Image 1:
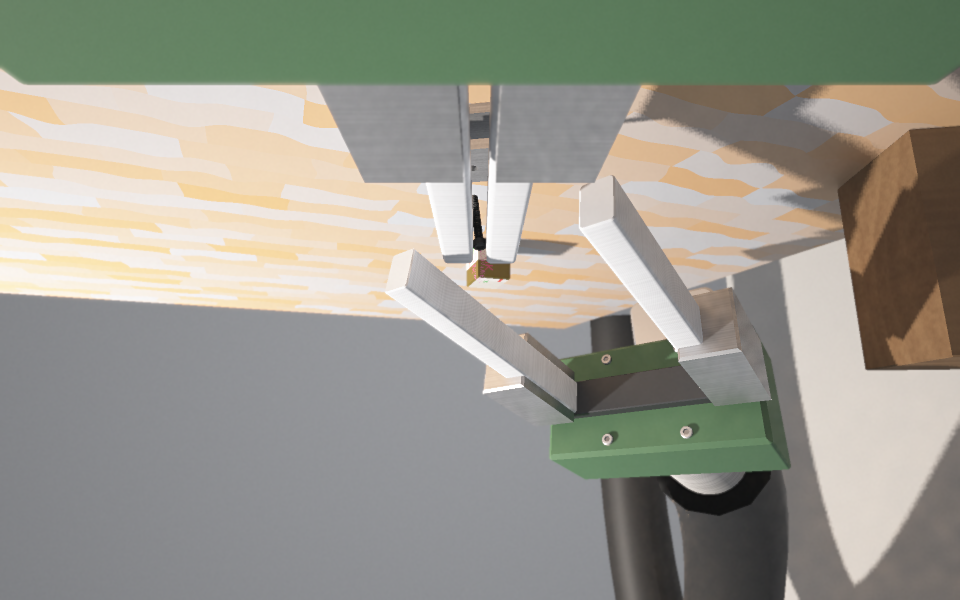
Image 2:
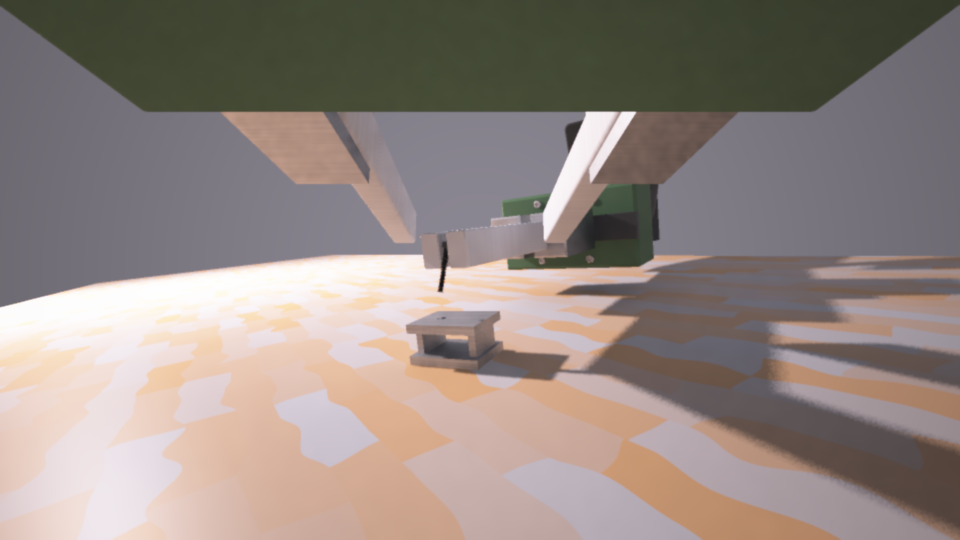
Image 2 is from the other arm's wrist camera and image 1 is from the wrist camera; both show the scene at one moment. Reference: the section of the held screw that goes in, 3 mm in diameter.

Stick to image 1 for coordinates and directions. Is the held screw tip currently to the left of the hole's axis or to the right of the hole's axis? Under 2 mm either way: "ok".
ok

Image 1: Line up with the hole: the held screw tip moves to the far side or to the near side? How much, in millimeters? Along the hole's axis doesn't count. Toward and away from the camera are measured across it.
Far side, 0.3 mm

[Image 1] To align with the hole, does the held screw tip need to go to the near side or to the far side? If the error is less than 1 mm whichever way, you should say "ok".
ok

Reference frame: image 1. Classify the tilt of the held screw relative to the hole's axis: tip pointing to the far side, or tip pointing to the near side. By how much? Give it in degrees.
Far side, 16°

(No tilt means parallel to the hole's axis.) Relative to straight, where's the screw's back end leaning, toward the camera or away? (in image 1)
It's leaning toward the camera.

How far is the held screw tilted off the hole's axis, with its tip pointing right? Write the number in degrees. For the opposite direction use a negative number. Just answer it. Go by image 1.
-6
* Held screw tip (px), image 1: (473, 197)
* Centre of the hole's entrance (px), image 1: (472, 168)
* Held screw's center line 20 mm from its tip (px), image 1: (479, 244)
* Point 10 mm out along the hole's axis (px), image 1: (472, 194)
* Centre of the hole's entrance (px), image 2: (441, 318)
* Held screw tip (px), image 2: (440, 292)
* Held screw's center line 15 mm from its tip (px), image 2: (445, 256)
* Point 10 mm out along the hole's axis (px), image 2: (439, 294)
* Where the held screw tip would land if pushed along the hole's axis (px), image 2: (443, 318)
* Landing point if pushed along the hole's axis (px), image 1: (473, 168)

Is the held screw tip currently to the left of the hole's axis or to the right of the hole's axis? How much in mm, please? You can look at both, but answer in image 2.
Right, 0.6 mm

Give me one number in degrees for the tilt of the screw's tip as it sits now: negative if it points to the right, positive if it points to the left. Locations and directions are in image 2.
+15°

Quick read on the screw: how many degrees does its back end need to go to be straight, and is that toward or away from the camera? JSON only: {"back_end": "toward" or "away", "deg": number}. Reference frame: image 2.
{"back_end": "toward", "deg": 8}

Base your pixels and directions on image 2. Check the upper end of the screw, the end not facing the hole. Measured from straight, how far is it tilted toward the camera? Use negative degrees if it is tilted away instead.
-8°
